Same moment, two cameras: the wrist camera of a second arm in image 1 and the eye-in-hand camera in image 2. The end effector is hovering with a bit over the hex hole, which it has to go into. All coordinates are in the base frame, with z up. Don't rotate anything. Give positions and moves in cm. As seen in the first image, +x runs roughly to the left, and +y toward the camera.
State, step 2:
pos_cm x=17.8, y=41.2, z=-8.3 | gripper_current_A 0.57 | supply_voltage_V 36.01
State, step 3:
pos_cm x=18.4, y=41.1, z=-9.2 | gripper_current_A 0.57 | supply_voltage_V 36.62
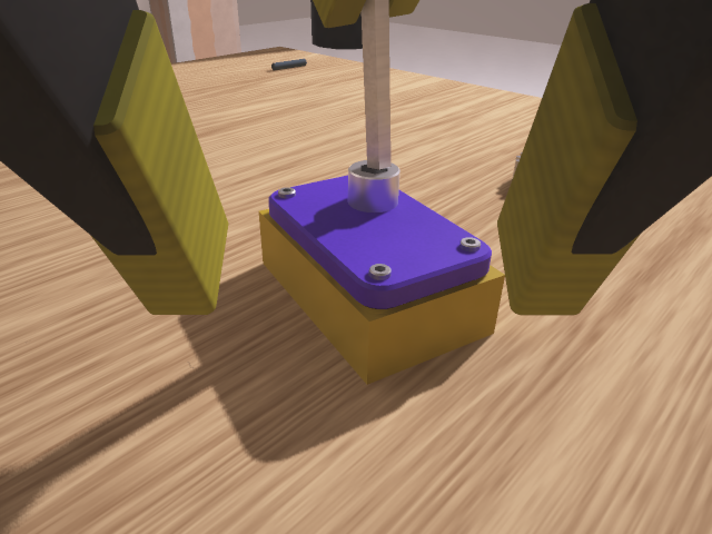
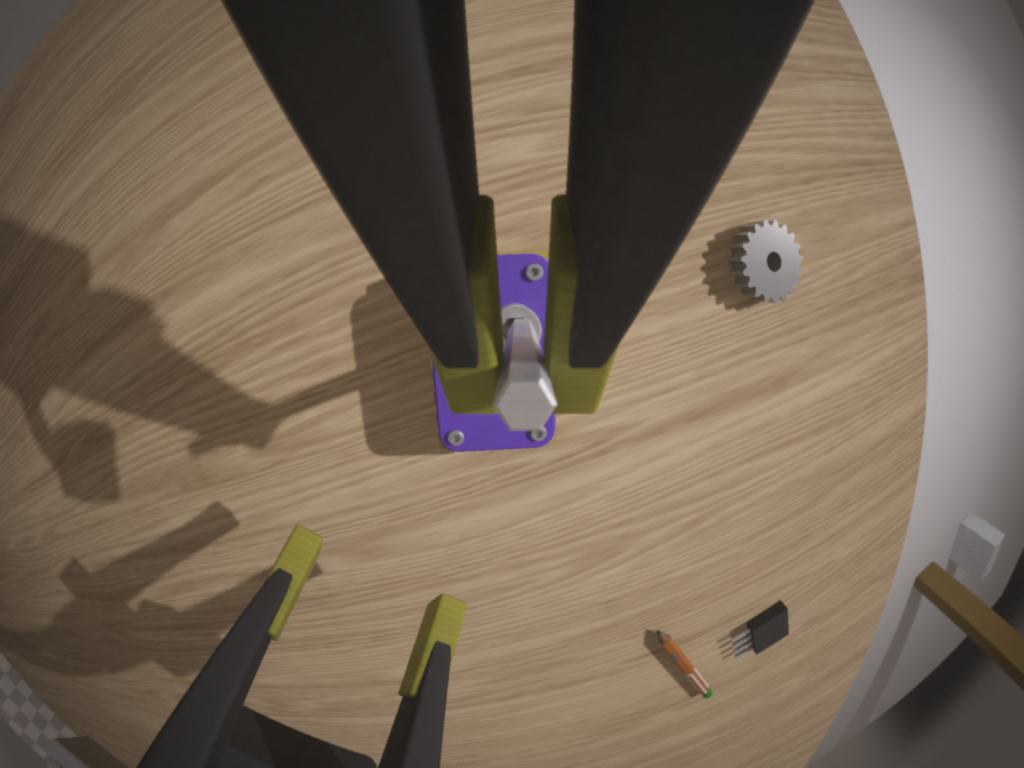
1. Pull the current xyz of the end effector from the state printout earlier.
x=18.4, y=41.1, z=-9.2
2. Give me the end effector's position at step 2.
x=17.8, y=41.2, z=-8.3
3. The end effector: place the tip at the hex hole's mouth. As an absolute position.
x=18.5, y=41.2, z=-9.2
